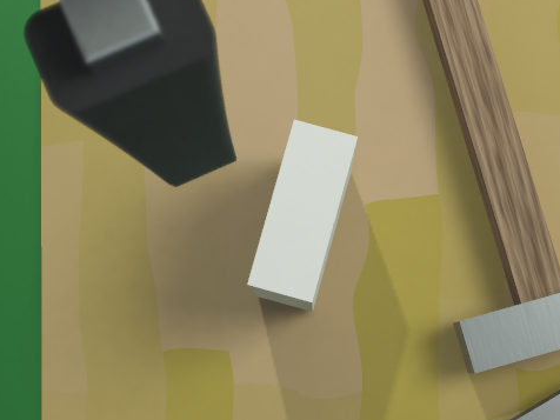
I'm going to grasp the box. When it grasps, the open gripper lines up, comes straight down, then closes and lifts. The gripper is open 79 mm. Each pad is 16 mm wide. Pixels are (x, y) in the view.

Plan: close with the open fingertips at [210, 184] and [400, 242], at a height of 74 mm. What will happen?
It's held firmly, and lifts cleanly.
